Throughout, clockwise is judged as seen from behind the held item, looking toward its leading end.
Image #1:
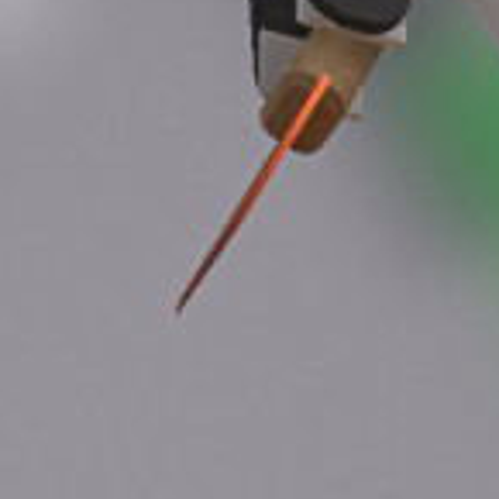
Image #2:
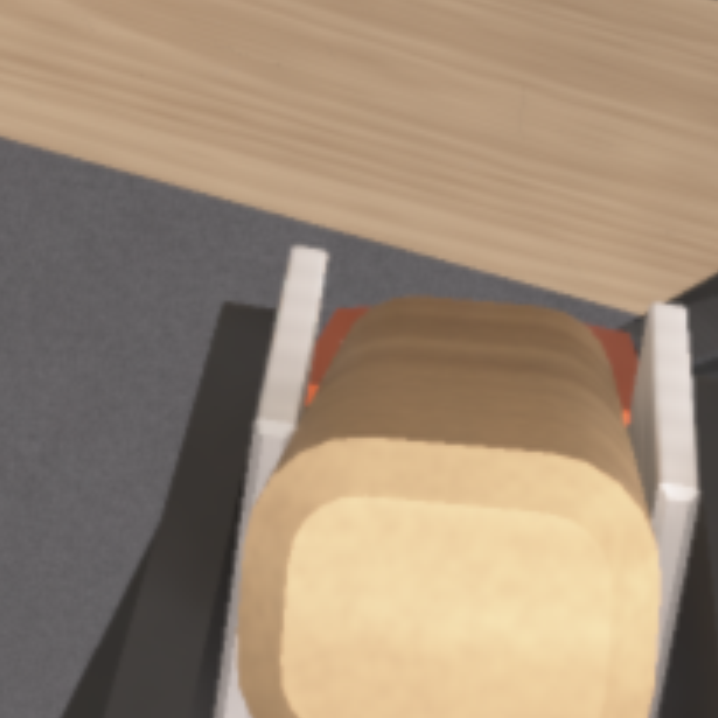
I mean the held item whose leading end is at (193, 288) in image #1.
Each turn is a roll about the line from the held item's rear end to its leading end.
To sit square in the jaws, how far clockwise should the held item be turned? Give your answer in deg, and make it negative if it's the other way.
+4
